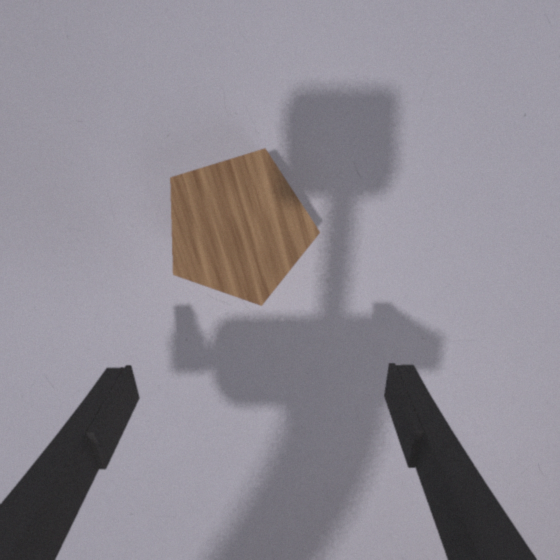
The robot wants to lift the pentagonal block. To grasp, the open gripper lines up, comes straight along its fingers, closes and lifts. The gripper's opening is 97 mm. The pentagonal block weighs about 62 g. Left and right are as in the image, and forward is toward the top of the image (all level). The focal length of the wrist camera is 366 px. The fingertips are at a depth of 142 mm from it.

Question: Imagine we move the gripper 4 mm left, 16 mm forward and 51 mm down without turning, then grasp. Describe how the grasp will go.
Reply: It slips out as the fingers close.

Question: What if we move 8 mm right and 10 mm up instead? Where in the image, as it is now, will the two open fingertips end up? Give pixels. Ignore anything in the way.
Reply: (148, 394) and (416, 392)

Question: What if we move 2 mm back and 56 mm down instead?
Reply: (177, 336) and (357, 334)
